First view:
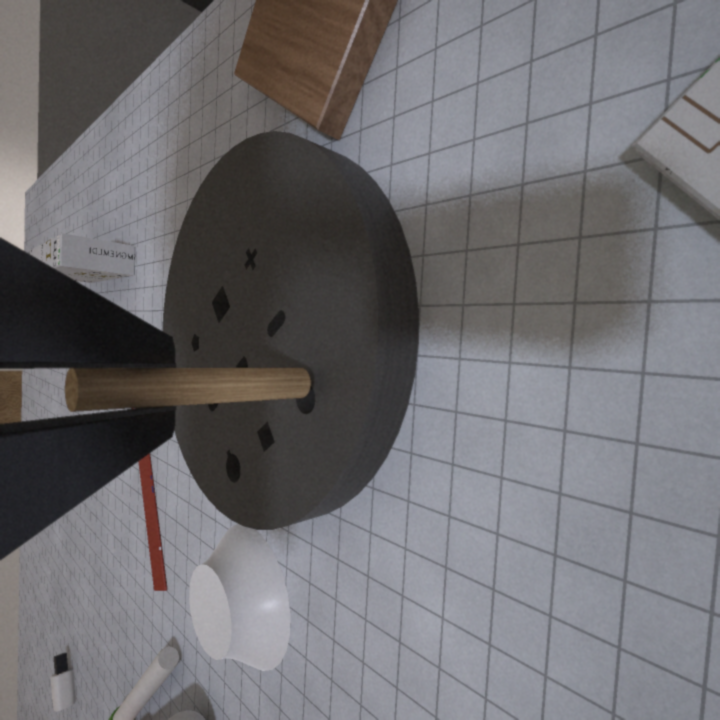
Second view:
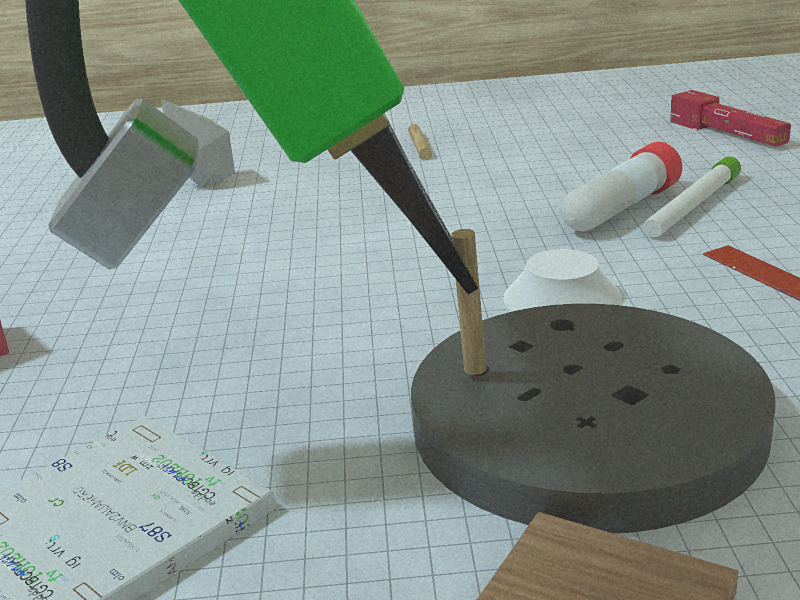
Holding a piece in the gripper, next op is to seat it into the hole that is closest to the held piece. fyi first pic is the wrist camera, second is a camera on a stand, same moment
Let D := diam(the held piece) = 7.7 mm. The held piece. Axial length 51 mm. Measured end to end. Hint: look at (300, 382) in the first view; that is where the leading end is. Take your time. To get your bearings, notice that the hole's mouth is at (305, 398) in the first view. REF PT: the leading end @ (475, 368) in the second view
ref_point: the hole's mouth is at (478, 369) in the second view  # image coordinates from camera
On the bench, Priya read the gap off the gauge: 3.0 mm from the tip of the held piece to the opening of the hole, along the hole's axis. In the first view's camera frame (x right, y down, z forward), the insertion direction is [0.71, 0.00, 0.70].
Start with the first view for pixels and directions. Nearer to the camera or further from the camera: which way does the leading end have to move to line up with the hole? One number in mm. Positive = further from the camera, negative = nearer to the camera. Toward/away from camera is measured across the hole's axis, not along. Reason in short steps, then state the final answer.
The first view: leading end at (300, 382), hole at (305, 398)
The second view: leading end at (475, 368), hole at (478, 369)
Let g be the gap along the axis, d the offset away from the first view's camera, and s the offset downward in the first view
s ≈ -4.2 mm
In the first view it looks 1.0 mm out along the axis: 0.79 g + 0.62 d + 0.01 s = 1.0
In the second view it looks -1.0 mm across the axis (right is positive): 0.97 d - 0.25 s = -1.0
Solving: g = 3.0 mm, d = -2.1 mm
Answer: 2.1
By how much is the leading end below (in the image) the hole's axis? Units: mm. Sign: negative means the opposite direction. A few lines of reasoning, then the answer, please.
Leading end at (300, 382), hole at (305, 398)
Gap along the axis ≈ 3.0 mm
Pushed straight in, it lands at (309, 382)
Its miss has a component of 16.0 px toward the top of the picture
Scale that way ≈ 3.83 px/mm
Offset = 16.0 / 3.83 = 4.2 mm
Answer: -4.2
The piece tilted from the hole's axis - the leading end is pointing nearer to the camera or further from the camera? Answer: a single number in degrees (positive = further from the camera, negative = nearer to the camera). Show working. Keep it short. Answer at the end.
Leading end at (300, 382)
50 mm back along its center line: (80, 389)
If it were straight, that would be at (76, 390)
The difference has a component of 3.1 px nearer to the camera
At about 1.54 px/mm, that's 3.1 / 1.54 = 2.0 mm
Its back end leans asin(2.0 / 50) = 2° that way, so its leading end points further from the camera
Answer: 2
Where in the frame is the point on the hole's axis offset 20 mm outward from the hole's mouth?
(237, 403)
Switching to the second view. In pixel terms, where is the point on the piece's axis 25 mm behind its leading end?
(469, 305)
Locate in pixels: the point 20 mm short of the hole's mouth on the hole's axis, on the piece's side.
(476, 319)
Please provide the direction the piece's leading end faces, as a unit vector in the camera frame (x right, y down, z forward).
[0.11, 0.88, 0.45]
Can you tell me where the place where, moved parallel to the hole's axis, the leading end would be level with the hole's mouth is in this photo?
(475, 376)
